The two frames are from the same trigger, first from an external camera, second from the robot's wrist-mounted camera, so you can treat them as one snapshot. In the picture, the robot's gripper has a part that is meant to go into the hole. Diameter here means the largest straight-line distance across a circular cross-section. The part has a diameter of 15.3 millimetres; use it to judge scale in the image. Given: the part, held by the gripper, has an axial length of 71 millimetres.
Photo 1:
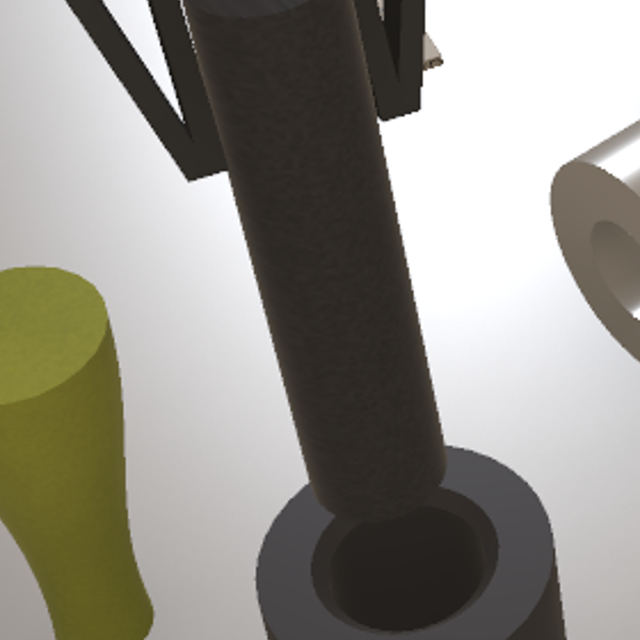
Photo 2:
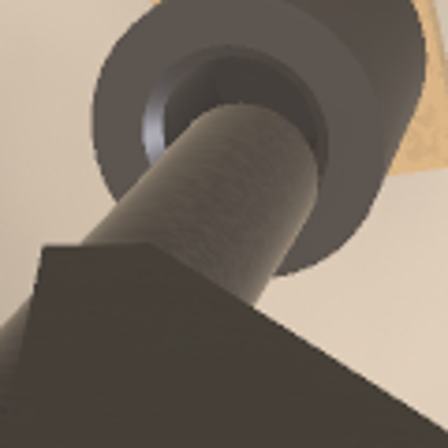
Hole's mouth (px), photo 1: (405, 557)
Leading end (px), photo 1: (378, 467)
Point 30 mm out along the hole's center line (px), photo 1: (370, 374)
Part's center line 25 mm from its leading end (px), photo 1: (341, 310)
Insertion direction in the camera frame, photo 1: [0.04, 0.78, 0.63]
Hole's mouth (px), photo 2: (234, 139)
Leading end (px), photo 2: (245, 175)
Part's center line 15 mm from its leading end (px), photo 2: (207, 226)
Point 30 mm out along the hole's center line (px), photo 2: (154, 243)
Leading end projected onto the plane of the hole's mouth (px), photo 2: (270, 140)
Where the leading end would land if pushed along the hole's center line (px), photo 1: (391, 533)
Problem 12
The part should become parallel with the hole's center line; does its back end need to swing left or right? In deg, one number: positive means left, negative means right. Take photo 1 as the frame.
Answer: -1
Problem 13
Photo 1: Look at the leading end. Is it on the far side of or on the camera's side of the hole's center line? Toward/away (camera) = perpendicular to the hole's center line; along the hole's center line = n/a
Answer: Far side
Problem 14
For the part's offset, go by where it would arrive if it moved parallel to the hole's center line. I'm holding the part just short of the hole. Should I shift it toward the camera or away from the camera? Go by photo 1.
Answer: I should shift it toward the camera.
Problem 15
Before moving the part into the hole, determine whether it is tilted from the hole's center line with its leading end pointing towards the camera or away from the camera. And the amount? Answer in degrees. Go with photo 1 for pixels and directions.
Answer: 0°
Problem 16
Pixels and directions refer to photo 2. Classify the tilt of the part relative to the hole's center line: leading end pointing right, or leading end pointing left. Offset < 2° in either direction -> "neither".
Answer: neither
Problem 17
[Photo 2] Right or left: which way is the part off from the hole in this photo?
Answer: It's off to the right.
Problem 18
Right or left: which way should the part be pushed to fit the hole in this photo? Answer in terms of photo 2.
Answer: It should be pushed to the left.
